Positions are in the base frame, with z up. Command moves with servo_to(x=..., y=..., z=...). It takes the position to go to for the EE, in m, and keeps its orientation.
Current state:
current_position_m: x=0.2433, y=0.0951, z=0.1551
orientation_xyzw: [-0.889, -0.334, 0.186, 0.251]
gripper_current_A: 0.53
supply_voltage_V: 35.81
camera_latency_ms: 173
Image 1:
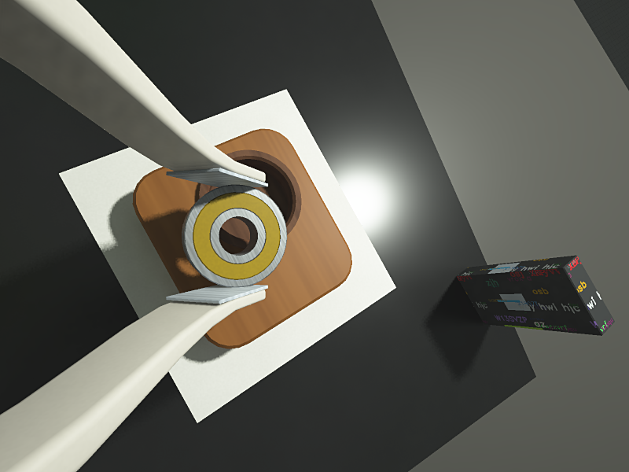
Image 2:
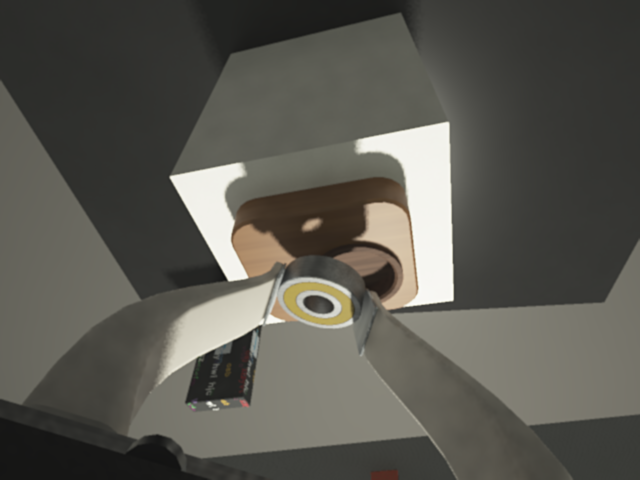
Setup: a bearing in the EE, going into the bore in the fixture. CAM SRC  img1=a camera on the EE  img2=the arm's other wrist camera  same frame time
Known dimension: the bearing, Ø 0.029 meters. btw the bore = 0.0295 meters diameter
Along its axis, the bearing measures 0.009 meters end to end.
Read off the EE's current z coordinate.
0.1551 m

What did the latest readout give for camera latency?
173 ms
